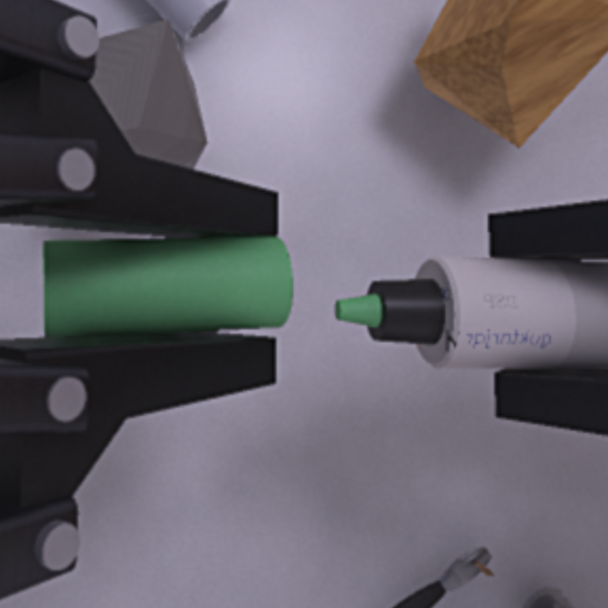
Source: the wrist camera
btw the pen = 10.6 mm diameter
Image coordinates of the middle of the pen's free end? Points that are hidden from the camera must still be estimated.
(337, 310)
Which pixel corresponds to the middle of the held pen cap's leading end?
(278, 281)
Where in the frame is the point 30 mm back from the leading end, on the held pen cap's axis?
(79, 288)
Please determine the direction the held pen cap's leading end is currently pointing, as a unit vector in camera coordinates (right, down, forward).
[0.97, -0.01, 0.24]
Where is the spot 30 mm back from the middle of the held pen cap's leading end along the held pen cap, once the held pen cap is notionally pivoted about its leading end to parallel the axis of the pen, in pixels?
(79, 276)
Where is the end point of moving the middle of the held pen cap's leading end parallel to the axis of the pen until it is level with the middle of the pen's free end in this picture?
(342, 282)
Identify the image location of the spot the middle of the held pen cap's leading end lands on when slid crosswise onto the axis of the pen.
(274, 308)
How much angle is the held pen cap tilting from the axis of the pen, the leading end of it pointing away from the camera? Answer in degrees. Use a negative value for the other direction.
6
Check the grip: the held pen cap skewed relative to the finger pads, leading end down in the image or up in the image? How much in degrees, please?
Up, 3°
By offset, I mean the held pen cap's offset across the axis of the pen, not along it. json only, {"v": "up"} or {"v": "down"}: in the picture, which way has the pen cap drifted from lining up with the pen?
{"v": "up"}
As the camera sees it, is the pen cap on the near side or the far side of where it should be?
the near side
